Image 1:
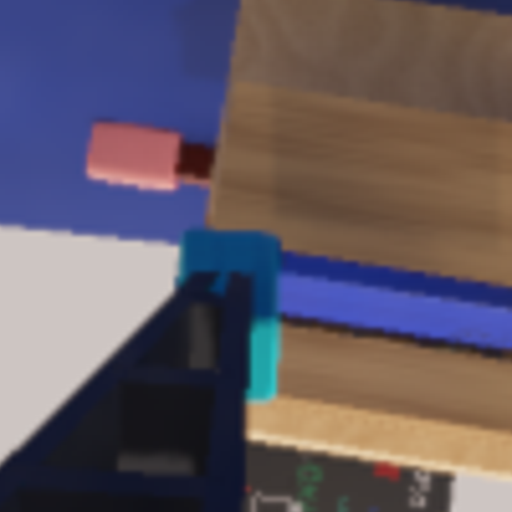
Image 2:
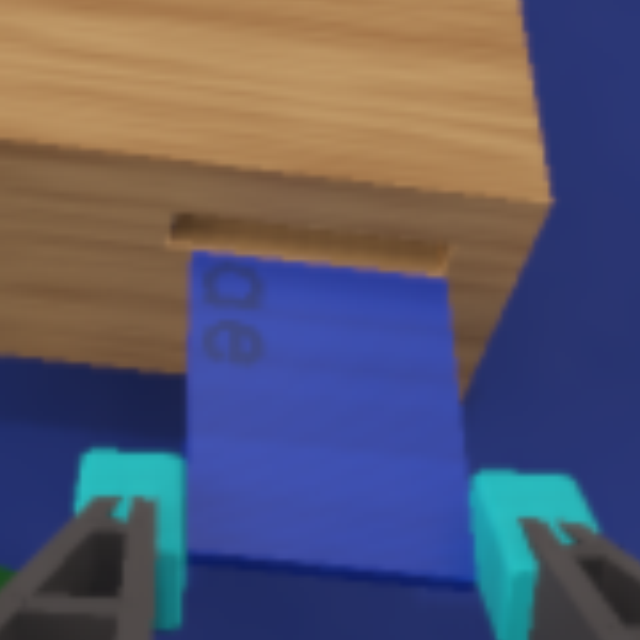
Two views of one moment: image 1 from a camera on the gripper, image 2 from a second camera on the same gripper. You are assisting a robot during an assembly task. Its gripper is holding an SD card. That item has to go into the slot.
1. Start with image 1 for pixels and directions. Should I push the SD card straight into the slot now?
Yes. It's lined up and straight, so push it straight in.
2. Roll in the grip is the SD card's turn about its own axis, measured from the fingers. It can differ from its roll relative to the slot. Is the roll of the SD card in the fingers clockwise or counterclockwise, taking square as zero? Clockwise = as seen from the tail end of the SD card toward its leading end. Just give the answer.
Clockwise
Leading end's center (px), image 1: (393, 320)
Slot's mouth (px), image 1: (396, 318)
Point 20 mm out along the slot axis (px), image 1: (414, 298)
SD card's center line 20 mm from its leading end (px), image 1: (410, 299)
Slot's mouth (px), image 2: (310, 245)
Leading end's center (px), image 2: (317, 269)
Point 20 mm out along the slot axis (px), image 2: (315, 419)
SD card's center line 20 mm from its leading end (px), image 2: (325, 448)
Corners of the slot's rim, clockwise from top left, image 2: (178, 215), (451, 247), (439, 275), (171, 244)
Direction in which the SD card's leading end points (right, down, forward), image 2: [0.04, -0.74, 0.67]
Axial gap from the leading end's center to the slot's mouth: 3.4 mm
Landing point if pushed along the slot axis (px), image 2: (316, 242)
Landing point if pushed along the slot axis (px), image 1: (390, 323)
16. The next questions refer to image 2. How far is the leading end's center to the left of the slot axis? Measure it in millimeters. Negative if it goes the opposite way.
-0.6
